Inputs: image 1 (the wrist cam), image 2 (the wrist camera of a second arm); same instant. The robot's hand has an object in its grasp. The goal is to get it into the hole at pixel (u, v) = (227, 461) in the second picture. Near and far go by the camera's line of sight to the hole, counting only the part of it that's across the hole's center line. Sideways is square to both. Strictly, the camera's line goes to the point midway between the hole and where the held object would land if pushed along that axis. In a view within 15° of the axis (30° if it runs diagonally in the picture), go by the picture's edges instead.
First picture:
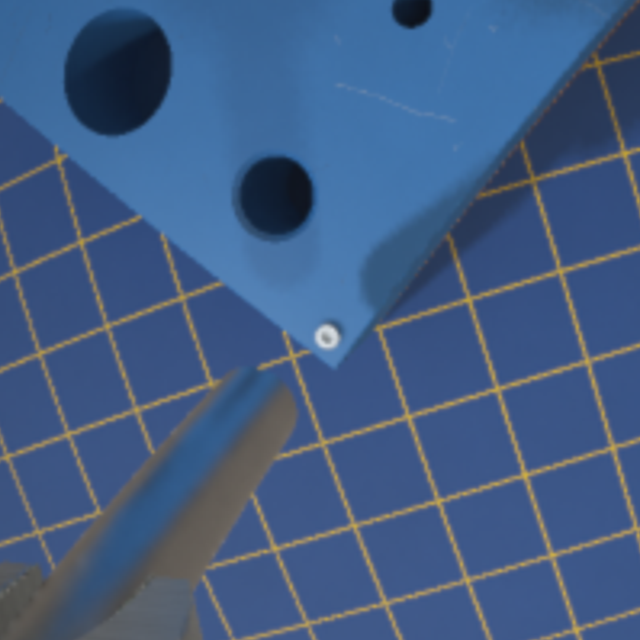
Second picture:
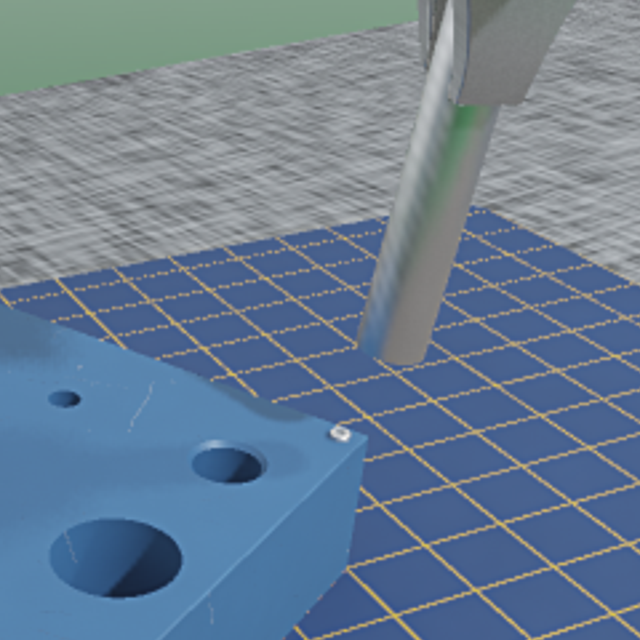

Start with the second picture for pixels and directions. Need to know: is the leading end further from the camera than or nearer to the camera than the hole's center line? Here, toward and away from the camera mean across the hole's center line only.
Further
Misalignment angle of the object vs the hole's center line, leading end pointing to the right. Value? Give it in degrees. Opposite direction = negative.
-6
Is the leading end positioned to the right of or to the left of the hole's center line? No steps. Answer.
Right
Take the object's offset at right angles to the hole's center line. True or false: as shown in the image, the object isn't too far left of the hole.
True
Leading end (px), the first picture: (254, 408)
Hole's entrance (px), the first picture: (274, 195)
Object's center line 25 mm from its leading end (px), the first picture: (205, 473)
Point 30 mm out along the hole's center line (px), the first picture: (218, 208)
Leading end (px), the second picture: (390, 347)
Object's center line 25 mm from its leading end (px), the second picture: (418, 248)
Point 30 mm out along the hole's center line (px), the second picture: (238, 349)
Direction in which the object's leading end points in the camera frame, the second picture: [-0.19, 0.80, 0.57]
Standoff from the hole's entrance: 28.8 mm
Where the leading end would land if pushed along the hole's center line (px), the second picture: (372, 452)
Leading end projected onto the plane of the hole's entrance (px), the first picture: (300, 366)
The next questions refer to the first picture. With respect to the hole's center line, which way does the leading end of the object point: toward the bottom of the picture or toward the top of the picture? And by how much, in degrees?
6° up
